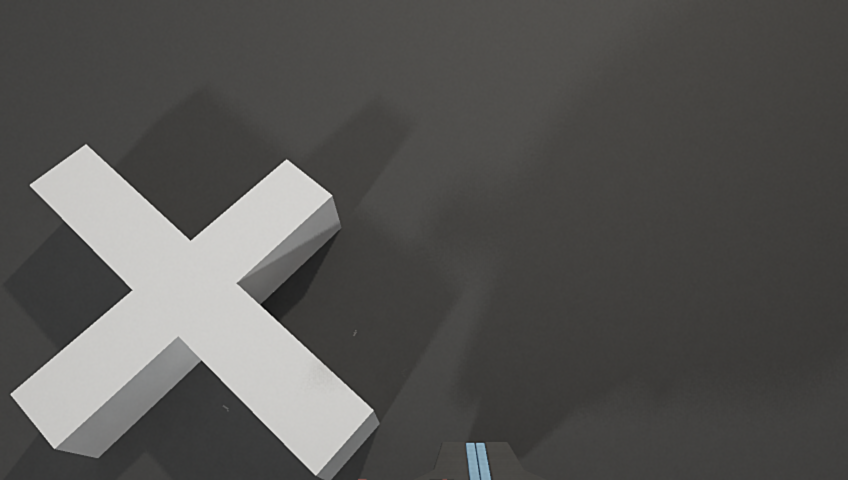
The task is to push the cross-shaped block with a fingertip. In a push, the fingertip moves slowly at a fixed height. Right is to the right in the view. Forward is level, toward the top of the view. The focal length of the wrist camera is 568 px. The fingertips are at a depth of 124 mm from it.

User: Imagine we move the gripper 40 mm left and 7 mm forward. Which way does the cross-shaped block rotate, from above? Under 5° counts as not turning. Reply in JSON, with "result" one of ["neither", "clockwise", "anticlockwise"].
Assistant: {"result": "clockwise"}

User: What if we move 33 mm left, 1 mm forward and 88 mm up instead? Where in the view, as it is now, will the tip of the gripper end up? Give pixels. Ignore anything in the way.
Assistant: [141, 357]

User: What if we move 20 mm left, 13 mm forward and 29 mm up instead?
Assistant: [374, 377]
